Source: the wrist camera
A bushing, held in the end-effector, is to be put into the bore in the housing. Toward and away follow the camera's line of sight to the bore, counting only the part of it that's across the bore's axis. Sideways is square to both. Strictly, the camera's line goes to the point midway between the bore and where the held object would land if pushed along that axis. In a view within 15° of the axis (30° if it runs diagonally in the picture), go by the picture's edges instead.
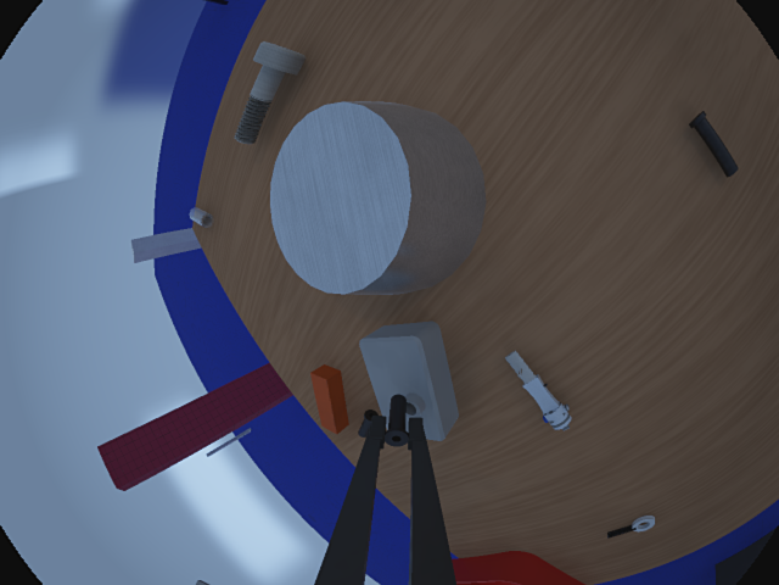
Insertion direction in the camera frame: [0.55, -0.25, 0.80]

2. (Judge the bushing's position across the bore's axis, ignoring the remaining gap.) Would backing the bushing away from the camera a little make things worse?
No

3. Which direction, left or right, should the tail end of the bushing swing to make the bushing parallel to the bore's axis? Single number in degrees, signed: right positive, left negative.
-26

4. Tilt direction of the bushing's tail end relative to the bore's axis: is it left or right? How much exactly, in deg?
26 degrees right
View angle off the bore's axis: 48 degrees
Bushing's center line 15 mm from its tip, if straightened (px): (382, 415)
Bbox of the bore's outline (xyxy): [402, 402, 416, 415]
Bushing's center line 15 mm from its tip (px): (397, 419)
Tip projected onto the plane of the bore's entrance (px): (401, 397)
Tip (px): (398, 400)
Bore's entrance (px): (409, 409)
